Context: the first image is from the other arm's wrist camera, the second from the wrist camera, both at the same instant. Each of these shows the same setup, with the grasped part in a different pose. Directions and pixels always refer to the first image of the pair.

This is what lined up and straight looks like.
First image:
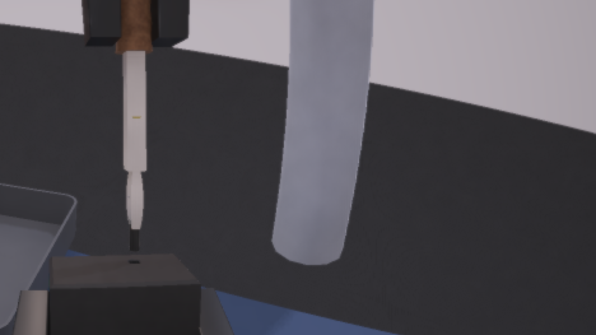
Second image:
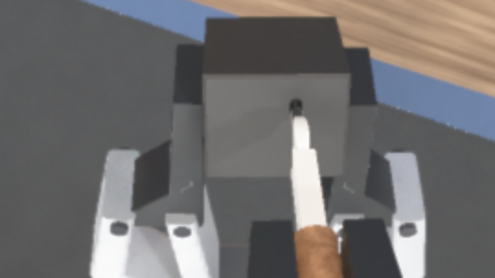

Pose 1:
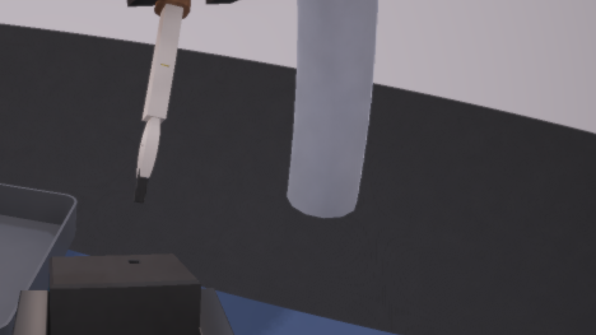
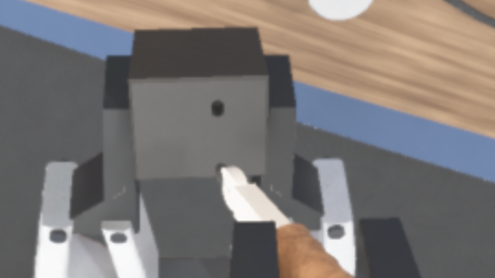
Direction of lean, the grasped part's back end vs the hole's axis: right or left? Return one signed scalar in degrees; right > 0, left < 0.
11

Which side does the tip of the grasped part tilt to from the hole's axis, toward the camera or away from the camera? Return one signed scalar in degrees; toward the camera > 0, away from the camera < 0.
14

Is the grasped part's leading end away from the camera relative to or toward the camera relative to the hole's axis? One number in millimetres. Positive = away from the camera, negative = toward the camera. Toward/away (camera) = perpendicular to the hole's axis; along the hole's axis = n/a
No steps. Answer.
-6.5
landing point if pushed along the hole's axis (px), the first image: [137, 269]

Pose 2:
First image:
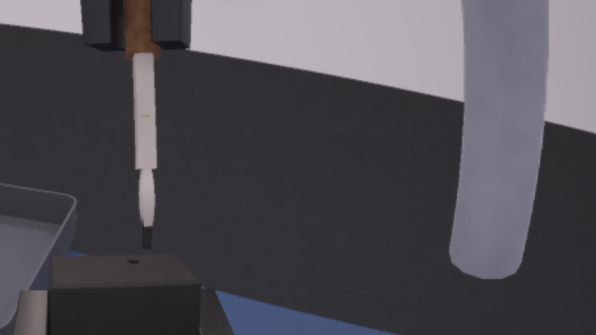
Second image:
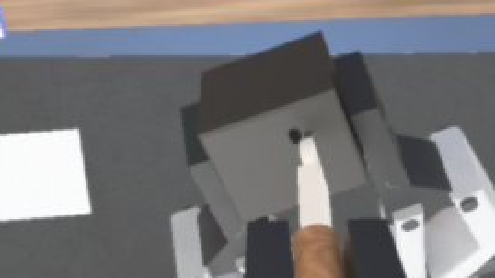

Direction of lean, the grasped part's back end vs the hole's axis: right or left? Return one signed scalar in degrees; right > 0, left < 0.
-1

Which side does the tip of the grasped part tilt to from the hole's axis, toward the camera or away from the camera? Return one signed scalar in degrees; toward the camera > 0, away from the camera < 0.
7

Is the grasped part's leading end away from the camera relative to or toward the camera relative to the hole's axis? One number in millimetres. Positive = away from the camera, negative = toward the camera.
0.9
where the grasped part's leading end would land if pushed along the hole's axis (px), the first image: [147, 260]

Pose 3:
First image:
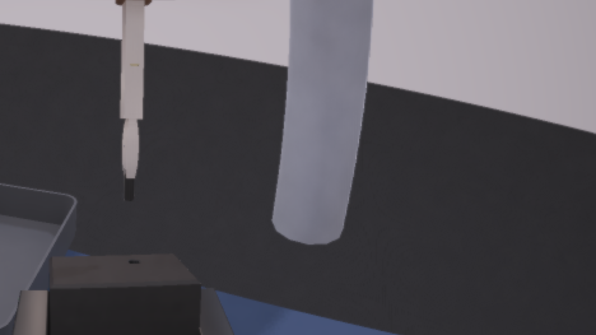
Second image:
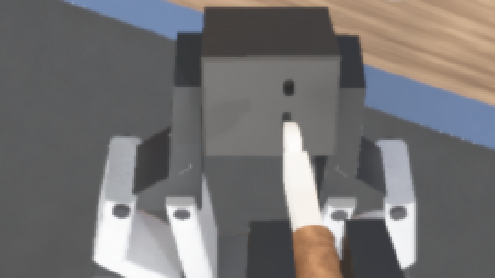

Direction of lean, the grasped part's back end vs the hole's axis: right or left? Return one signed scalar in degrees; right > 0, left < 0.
2

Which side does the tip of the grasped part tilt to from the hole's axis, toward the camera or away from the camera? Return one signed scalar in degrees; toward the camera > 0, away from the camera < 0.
0
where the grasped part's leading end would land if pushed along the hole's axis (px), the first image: [127, 261]

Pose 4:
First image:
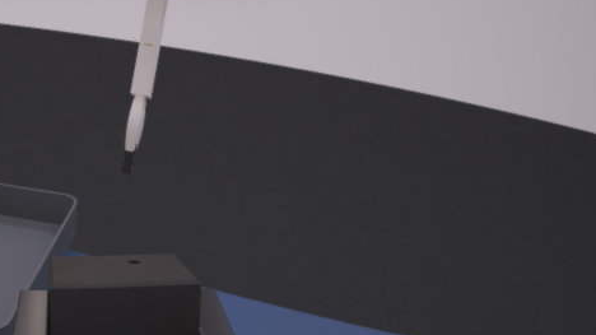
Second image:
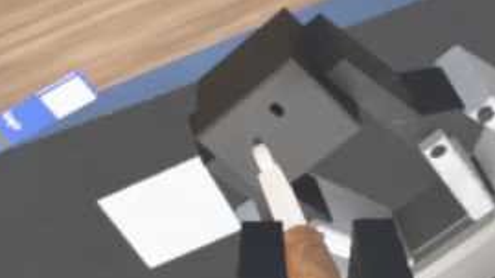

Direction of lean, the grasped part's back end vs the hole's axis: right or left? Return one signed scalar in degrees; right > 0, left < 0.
11

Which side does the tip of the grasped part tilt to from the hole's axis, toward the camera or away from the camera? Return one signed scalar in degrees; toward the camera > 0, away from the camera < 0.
3

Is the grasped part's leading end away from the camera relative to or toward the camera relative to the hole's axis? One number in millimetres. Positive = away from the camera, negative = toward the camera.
5.0
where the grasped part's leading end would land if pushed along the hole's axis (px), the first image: [126, 256]
